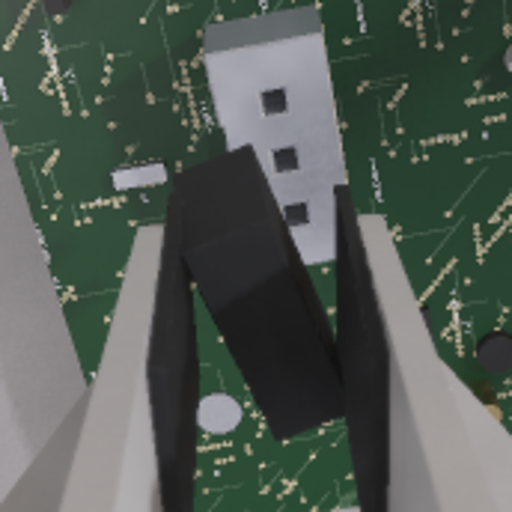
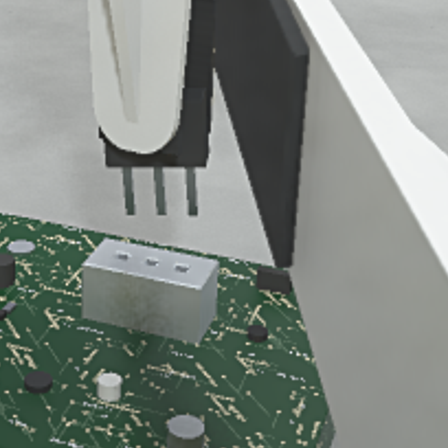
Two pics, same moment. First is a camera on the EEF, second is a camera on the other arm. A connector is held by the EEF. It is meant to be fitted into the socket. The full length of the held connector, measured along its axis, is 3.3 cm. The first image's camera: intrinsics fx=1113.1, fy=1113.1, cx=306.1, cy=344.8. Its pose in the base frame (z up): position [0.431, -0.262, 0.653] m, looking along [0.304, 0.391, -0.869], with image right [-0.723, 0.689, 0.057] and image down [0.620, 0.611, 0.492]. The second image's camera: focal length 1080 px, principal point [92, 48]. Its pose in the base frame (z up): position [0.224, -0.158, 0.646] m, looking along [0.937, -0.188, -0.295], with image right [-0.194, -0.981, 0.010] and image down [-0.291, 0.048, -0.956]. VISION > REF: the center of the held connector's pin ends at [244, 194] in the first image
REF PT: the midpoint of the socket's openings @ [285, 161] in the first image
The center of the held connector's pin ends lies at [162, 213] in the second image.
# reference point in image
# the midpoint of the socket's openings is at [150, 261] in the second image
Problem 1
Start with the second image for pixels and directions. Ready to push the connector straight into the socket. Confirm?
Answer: No. Swing the connector's tail end 6 deg right, pivoting on its leading end. Roll it 11 deg clockwise, as seen from its tail end. Move the connector 2.6 mm left and 4.9 mm to the near side. Then guide it straight in.

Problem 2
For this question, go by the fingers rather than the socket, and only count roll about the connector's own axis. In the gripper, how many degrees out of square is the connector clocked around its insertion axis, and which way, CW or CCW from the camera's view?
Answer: 19° CCW

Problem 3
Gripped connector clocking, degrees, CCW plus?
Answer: +19°
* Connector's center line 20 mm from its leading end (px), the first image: [260, 275]
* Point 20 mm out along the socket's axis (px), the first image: [292, 221]
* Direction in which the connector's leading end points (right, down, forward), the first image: [-0.13, -0.55, 0.82]
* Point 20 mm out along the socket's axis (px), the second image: [152, 189]
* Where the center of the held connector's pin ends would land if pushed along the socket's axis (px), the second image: [161, 252]
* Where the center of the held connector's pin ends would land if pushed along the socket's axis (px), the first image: [243, 162]

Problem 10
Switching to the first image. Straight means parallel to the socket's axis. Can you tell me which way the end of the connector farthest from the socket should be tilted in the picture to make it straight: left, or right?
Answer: Left

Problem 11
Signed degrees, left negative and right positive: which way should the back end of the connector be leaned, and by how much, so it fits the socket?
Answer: -4°
